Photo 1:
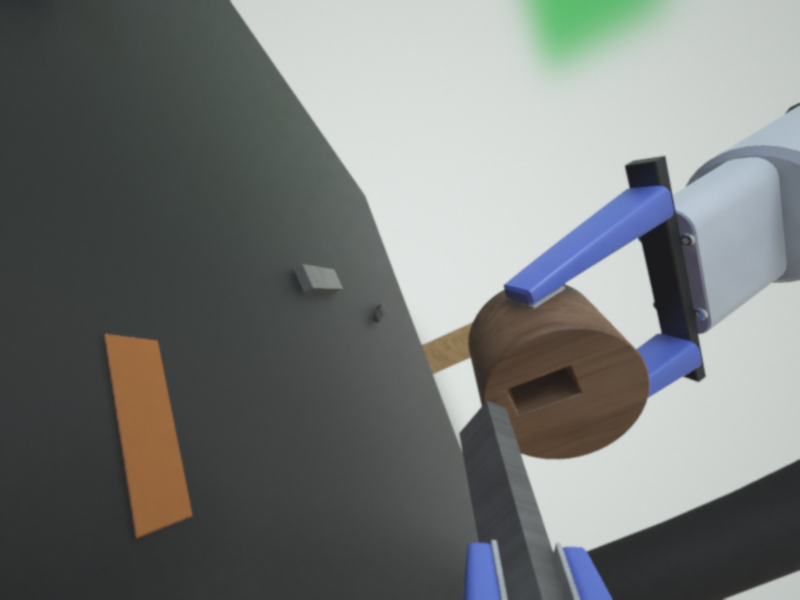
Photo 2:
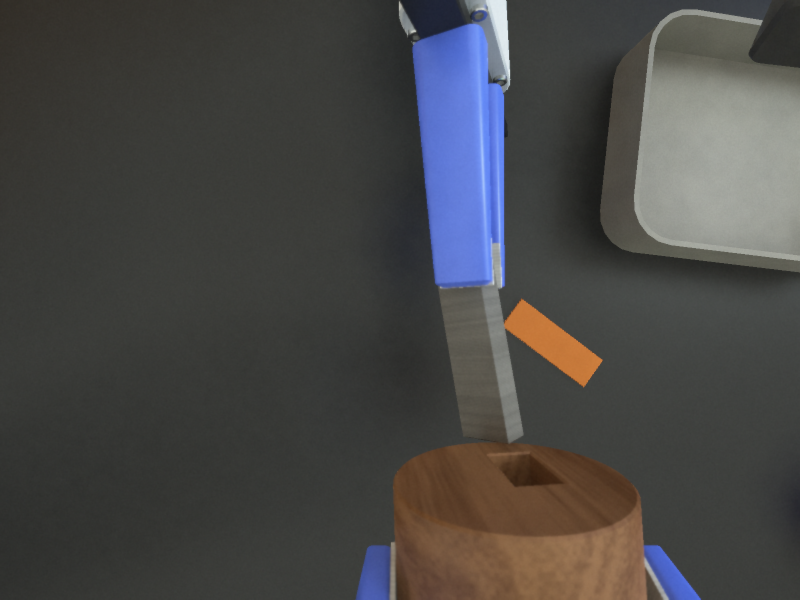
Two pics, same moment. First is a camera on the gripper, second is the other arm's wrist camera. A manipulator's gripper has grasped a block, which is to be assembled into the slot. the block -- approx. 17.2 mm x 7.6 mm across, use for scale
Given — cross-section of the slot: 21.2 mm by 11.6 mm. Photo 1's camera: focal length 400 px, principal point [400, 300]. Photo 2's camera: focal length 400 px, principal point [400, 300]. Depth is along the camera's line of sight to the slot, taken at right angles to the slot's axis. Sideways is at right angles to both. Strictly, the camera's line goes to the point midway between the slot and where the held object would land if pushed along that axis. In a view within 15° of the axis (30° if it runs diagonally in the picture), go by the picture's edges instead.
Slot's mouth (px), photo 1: [543, 392]
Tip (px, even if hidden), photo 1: [481, 419]
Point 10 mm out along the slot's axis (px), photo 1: [553, 412]
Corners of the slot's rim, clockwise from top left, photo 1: [506, 390], [569, 366], [580, 393], [519, 415]
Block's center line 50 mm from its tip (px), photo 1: [523, 586]
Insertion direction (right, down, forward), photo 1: [0.04, -0.41, 0.91]
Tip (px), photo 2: [492, 437]
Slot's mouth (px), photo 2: [523, 467]
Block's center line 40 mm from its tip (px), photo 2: [470, 308]
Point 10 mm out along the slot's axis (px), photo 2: [521, 426]
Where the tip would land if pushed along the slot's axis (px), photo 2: [492, 440]
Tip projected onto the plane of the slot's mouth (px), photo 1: [481, 417]
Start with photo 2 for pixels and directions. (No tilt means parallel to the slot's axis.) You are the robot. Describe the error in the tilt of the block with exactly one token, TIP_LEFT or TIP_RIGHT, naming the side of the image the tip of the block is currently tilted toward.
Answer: TIP_RIGHT
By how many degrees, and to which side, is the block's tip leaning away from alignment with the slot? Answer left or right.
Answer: 7 degrees, right
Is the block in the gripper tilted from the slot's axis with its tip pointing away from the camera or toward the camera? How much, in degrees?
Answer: Away, 2°
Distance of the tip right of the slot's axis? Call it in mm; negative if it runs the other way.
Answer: -7.8
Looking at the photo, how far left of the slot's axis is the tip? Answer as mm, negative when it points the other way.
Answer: +7.8
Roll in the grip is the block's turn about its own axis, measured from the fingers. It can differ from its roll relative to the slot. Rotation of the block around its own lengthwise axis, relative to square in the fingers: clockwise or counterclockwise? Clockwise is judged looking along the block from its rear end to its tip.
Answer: Clockwise
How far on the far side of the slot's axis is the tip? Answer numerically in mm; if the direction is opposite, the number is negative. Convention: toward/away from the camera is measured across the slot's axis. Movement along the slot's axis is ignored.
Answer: +21.1
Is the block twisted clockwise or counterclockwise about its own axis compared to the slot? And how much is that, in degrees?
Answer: Counterclockwise, 35°
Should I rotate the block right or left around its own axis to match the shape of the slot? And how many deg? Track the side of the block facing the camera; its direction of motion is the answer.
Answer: Left, 35°
